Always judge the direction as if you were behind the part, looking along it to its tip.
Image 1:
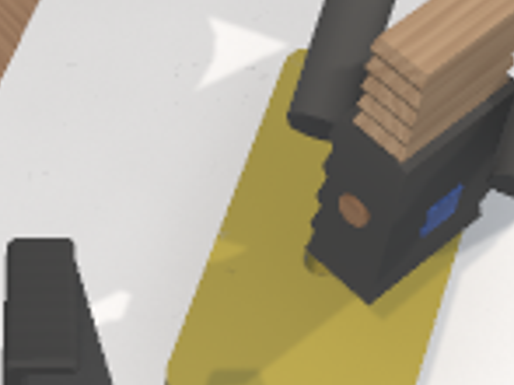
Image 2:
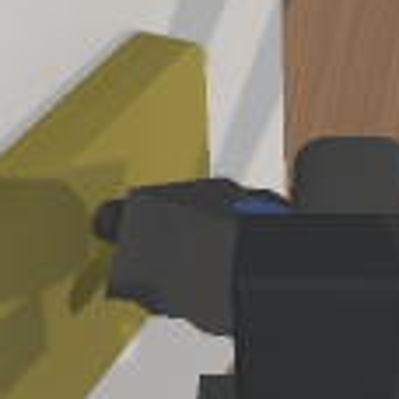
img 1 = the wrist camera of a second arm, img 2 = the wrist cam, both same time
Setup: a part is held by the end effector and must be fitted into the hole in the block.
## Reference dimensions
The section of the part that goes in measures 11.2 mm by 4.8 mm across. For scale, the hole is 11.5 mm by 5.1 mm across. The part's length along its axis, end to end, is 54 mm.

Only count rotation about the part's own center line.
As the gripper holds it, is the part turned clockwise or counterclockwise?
Clockwise
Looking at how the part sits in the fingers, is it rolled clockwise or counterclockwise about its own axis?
Clockwise
